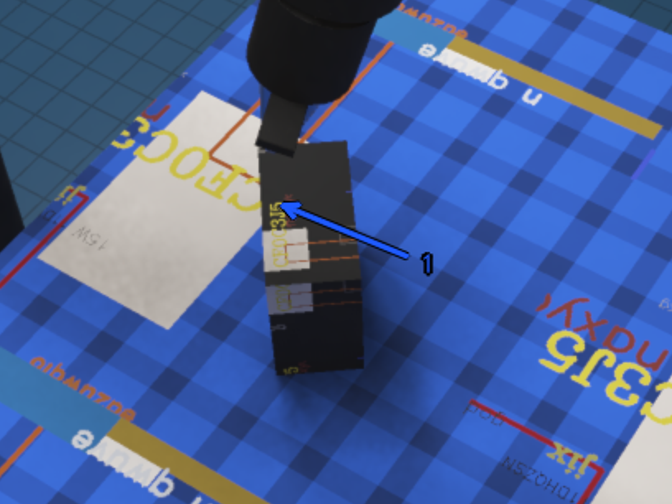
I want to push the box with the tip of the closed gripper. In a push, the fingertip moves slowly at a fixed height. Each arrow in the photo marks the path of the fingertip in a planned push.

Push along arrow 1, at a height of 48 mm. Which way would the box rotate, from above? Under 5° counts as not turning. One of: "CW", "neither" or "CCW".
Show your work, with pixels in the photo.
The push goes from [406, 256] to [284, 205].
In the photo, it goes mostly left.
The center of mass is at [311, 258].
The push's line passes above the center of mass.
Pushing left, above the center of mass, turns it counterclockwise.
Answer: CCW
